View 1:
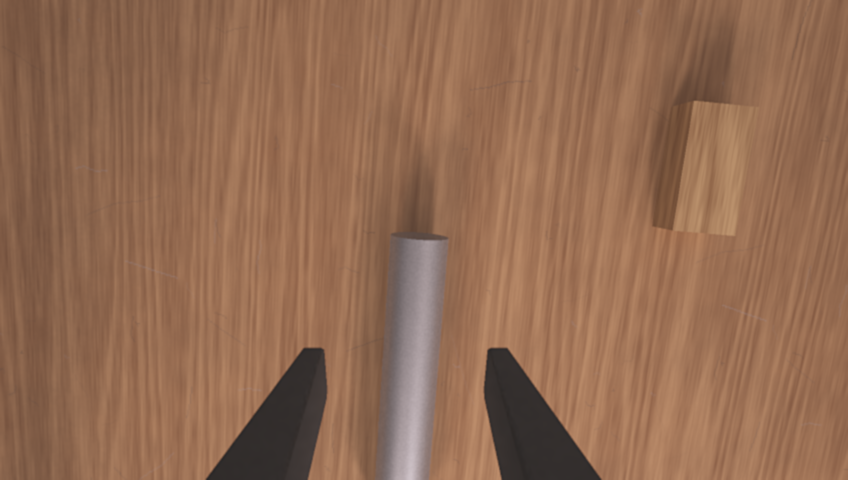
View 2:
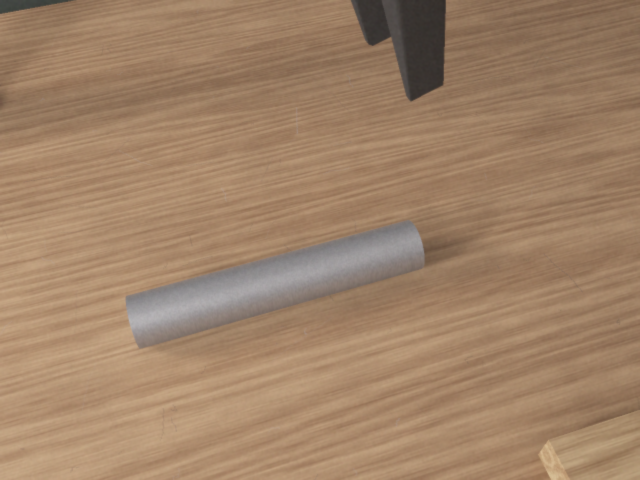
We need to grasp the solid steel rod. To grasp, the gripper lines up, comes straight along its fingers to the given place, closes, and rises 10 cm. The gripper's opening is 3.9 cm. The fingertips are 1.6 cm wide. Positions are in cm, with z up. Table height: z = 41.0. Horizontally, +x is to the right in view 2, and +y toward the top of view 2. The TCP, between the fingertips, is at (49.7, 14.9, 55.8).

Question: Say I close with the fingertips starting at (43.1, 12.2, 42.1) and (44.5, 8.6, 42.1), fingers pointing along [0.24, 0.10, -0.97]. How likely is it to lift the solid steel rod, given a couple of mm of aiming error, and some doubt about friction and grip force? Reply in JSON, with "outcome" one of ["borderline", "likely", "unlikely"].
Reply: {"outcome": "unlikely"}
